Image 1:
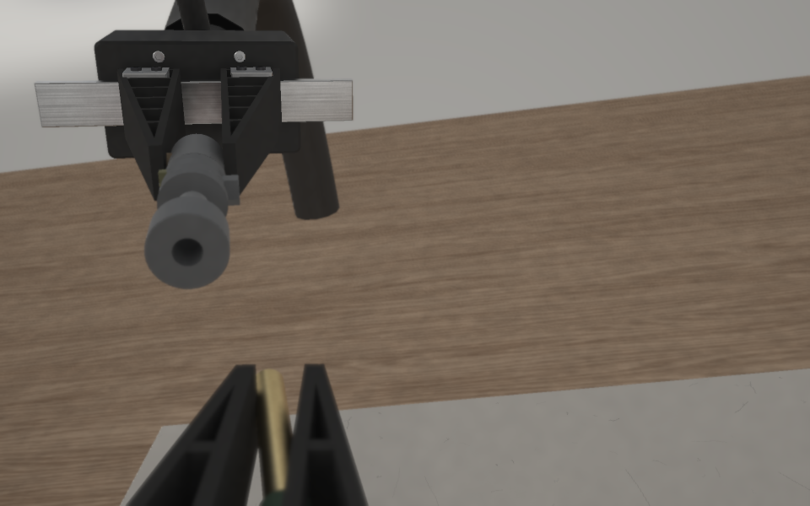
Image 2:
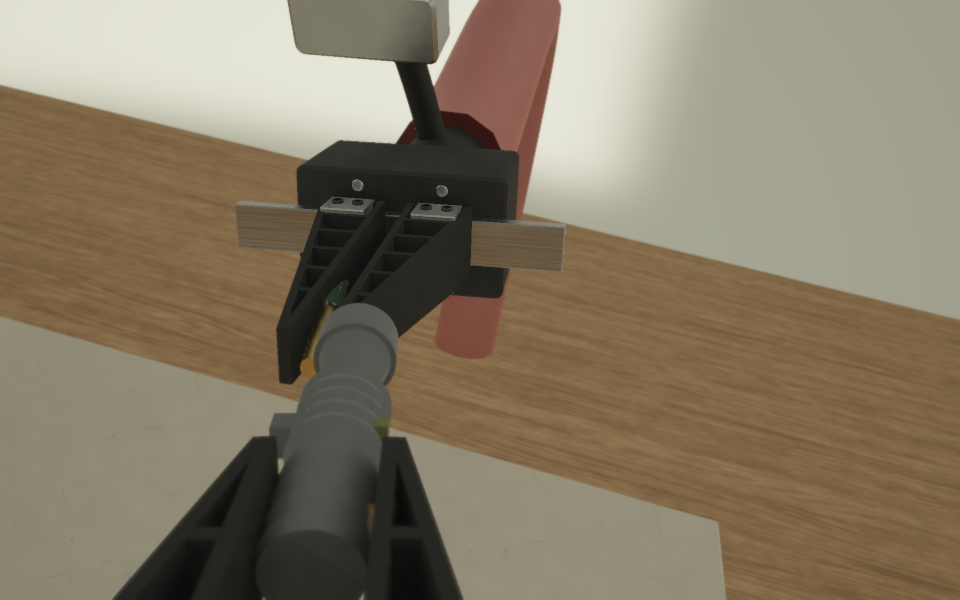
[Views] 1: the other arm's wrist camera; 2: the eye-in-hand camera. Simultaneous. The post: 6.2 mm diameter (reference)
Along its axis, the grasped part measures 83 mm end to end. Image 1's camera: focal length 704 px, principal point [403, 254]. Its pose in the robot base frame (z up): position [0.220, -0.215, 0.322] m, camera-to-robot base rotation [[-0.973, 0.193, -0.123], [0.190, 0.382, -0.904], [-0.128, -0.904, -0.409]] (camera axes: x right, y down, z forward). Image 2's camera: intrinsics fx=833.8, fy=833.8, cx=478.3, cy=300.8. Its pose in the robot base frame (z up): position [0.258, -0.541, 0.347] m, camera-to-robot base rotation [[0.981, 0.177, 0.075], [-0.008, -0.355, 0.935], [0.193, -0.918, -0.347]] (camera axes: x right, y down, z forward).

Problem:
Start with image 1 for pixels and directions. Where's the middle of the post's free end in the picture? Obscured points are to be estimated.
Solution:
[268, 382]
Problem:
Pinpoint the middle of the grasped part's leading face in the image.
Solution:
[187, 252]
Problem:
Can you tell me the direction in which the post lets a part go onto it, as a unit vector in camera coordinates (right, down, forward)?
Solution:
[0.24, 0.36, -0.90]
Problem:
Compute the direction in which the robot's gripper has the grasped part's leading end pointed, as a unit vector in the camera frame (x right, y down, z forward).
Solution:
[0.23, 0.37, -0.90]
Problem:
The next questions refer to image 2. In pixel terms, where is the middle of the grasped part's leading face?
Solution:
[359, 338]
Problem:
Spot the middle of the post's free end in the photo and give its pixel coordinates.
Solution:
[311, 368]
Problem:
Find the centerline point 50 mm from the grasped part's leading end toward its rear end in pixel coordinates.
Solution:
[336, 452]
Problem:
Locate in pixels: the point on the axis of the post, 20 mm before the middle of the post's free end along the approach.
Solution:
[301, 404]
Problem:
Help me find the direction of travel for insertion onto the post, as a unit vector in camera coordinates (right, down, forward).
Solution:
[-0.06, -0.37, 0.93]
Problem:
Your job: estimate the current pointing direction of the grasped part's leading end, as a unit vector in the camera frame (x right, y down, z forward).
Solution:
[-0.05, -0.36, 0.93]
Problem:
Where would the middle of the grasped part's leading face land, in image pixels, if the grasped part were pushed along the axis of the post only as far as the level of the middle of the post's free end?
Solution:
[366, 299]
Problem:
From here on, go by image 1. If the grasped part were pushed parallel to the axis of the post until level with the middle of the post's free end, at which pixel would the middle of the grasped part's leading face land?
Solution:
[183, 299]
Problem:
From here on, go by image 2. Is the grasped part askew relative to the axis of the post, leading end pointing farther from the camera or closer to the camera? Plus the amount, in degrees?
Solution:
Farther, 1°
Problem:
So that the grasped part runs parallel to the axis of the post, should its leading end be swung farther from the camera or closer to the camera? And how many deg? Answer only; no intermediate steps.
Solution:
Closer, 1°
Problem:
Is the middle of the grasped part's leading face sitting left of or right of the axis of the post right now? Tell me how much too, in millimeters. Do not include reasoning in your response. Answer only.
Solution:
Right, 10 mm
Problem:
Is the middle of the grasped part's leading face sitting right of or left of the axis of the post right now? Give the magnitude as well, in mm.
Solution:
Right, 10 mm
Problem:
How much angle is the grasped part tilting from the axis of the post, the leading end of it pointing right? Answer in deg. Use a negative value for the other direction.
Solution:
1
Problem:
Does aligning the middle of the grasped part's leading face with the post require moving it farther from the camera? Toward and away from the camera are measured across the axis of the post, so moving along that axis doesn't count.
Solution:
Yes
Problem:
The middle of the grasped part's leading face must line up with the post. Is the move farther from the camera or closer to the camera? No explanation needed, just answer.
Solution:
Farther
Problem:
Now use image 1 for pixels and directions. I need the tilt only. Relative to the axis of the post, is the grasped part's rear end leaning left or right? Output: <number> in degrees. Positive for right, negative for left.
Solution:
0
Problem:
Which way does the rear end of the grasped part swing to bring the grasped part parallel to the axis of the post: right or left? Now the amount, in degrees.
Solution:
0°
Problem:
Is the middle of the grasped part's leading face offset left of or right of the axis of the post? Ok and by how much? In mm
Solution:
Left, 16 mm
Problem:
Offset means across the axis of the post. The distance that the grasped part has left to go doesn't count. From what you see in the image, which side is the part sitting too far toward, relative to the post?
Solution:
The left
